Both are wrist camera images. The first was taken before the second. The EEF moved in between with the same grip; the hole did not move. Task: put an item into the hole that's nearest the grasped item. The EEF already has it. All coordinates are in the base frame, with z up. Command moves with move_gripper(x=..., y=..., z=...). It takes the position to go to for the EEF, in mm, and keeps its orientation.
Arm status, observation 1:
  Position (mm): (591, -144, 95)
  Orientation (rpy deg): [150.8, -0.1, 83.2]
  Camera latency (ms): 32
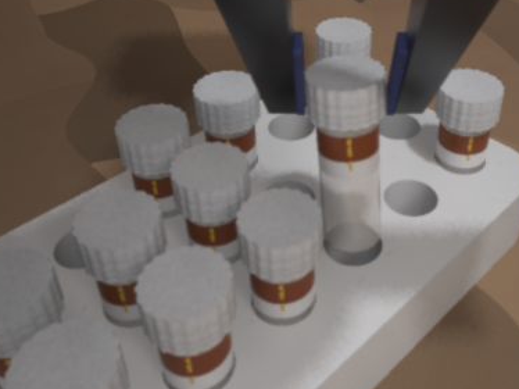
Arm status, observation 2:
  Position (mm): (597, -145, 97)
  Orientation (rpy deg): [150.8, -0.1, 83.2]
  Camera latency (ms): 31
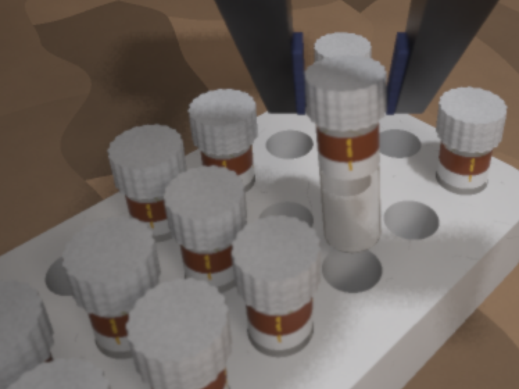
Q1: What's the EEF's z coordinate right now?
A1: 97
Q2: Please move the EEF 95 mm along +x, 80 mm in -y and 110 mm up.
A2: move_gripper(x=692, y=-225, z=207)
